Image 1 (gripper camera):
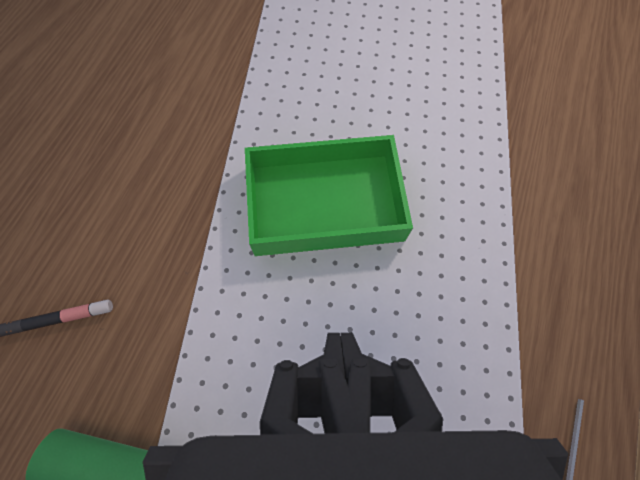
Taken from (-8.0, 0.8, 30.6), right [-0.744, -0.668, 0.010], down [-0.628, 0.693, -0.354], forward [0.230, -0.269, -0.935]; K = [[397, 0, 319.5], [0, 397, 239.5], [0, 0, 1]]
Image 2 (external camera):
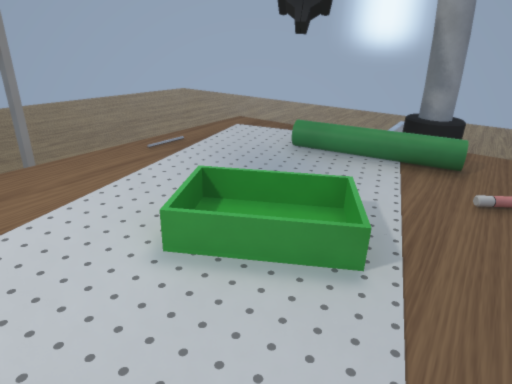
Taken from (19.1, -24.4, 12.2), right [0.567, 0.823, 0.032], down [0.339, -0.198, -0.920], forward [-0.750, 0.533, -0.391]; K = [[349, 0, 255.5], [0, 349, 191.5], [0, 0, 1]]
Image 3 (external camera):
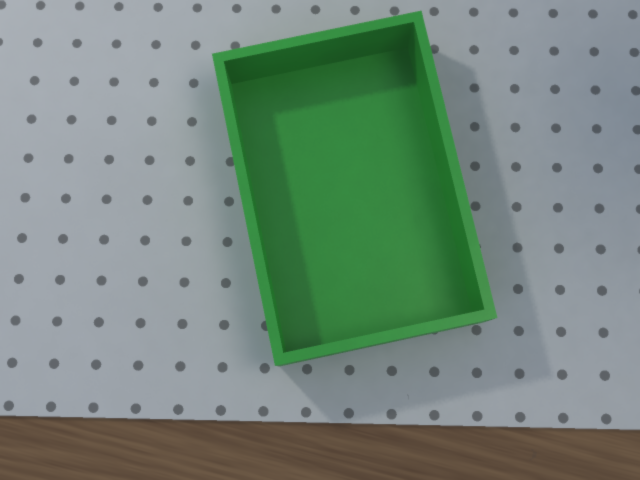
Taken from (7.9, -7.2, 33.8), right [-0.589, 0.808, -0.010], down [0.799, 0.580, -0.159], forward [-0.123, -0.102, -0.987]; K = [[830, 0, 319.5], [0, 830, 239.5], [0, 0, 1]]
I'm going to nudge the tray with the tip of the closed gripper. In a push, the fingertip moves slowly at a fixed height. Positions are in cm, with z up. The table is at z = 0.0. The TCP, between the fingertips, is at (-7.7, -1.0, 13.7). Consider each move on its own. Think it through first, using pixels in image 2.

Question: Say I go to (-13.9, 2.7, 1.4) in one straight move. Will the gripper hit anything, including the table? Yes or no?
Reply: Path of the gripper's tip: (300, 27) to (281, 139)
Height above the table: 13.7 cm to 1.4 cm
After 13.5 cm, a finger hits the rod at (301, 122).
Answer: Yes

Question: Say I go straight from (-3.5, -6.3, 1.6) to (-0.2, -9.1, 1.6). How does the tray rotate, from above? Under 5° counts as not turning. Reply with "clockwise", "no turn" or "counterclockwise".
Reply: Center of mass: (267, 215)
Path: (274, 174) to (272, 194)
Looking along the push, its line passes 0.1 cm left of the center of mass.
That leaves almost no lever to turn it.
Answer: no turn

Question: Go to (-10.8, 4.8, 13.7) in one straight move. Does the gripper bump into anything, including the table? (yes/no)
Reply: Path of the gripper's tip: (300, 27) to (322, 31)
Height above the table: 13.7 cm to 13.7 cm
Nothing is in the way.
Answer: no
